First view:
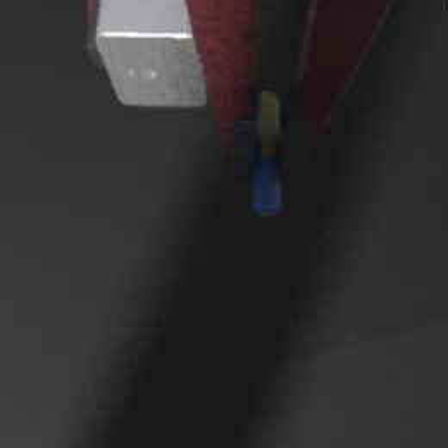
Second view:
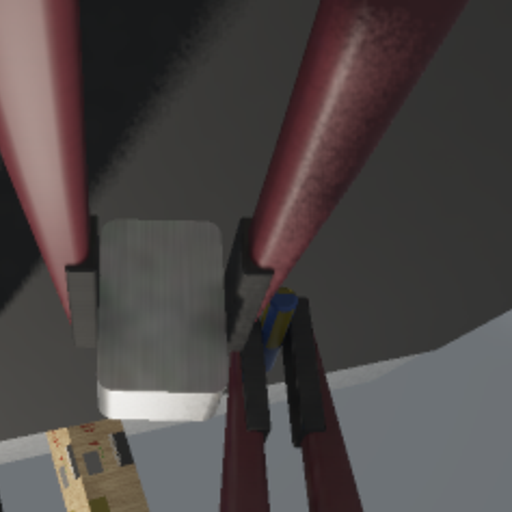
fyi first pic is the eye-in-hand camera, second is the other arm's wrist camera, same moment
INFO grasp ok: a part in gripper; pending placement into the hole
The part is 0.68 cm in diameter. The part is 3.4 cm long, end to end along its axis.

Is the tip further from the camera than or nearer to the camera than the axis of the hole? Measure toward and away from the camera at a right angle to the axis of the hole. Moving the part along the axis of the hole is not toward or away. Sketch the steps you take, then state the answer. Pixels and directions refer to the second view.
The second view: tip at x=283, y=297, hole at x=141, y=337
The first view: tip at x=265, y=96, hole at x=142, y=73
Let g be the gap along the axis, d the offset away from the second view's camera, and s the offset to the right in the second view
s ≈ 28.5 mm
In the second view it looks -12.4 mm out along the axis: 0.4 g - 0.9 d + 0.19 s = -12.4
In the first view it looks 2.6 mm out along the axis: 0.89 g + 0.41 d - 0.21 s = 2.6
Solving: g = 0.4 mm, d = 20.0 mm
Answer: further
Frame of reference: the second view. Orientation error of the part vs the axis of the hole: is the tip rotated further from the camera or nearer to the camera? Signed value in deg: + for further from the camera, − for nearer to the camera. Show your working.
Tip at x=283, y=297
20 mm back along its center line: x=269, y=337
If it were straight, that would be at x=267, y=332
The difference has a component of 5.2 px nearer to the camera
At about 3.53 px/mm, that's 5.2 / 3.53 = 1.5 mm
Its back end leans asin(1.5 / 20) = 4° that way, so its tip points further from the camera
Answer: 4
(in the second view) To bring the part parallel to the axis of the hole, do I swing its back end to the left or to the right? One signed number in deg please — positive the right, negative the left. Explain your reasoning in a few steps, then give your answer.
Tip at x=283, y=297
20 mm back along its center line: x=269, y=337
If it were straight, that would be at x=267, y=332
The difference has a component of 3.0 px to the right
At about 4.0 px/mm, that's 3.0 / 4.0 = 0.8 mm
Its back end leans asin(0.8 / 20) = 2° that way, so its tip points to the left
Answer: -2
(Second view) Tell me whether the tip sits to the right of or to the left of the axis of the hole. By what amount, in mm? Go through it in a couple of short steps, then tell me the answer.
Tip at x=283, y=297, hole at x=141, y=337
Gap along the axis ≈ 0.3 mm
Pushed straight in, it lands at x=284, y=296
Its miss has a component of 125.8 px to the right
Scale that way ≈ 4.41 px/mm
Offset = 125.8 / 4.41 = 28.5 mm
Answer: right, 28.5 mm
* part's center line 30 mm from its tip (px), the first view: x=266, y=197
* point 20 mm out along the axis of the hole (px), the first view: x=135, y=143
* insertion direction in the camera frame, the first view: [0.05, -0.92, 0.38]
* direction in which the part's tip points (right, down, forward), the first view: [0.04, -0.89, 0.45]
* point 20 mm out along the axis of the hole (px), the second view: x=138, y=369
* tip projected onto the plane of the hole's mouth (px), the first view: x=265, y=95
